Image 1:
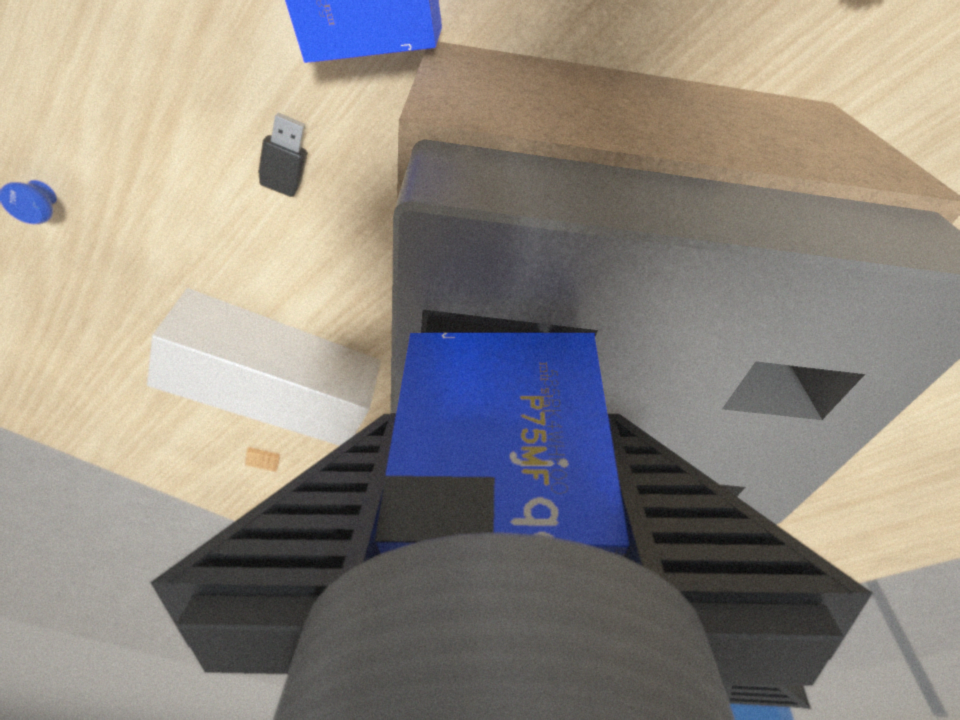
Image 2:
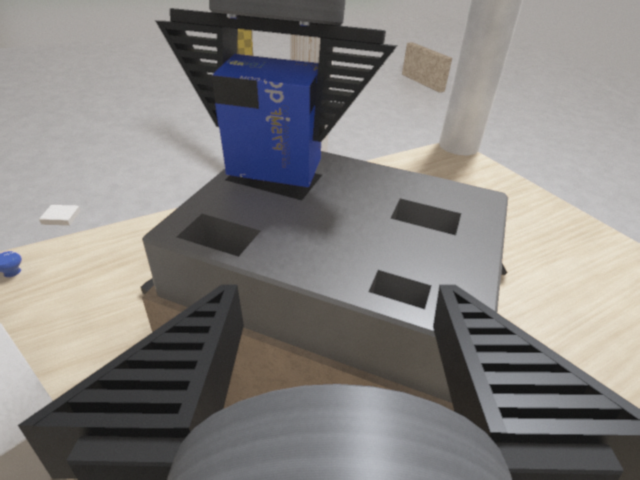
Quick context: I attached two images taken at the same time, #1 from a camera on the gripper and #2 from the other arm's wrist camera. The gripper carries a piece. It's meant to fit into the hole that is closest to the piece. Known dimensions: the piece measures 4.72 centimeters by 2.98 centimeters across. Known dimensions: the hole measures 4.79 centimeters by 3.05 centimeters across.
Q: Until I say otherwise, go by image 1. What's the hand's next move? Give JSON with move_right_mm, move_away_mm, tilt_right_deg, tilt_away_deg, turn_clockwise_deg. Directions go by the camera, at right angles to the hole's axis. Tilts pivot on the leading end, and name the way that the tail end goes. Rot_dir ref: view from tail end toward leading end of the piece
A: {"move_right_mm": 0.2, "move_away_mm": 1.9, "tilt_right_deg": 0, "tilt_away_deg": -4, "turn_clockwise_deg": 9}
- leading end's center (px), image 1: (501, 370)
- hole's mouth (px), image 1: (502, 359)
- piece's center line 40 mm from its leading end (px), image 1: (500, 503)
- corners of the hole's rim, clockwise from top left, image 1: (422, 309), (598, 330), (570, 402), (417, 386)
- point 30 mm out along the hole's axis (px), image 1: (502, 444)
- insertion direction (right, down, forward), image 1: [0.03, -0.70, 0.72]
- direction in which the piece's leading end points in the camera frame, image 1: [0.03, -0.74, 0.67]
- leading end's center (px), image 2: (274, 166)
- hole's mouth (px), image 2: (274, 177)
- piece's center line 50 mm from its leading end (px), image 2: (270, 79)
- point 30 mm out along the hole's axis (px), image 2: (273, 128)
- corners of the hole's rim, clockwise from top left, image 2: (224, 180), (250, 157), (322, 174), (301, 200)
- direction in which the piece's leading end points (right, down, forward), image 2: [-0.02, 0.74, 0.67]
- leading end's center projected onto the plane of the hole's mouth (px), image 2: (275, 175)
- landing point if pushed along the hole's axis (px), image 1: (501, 355)
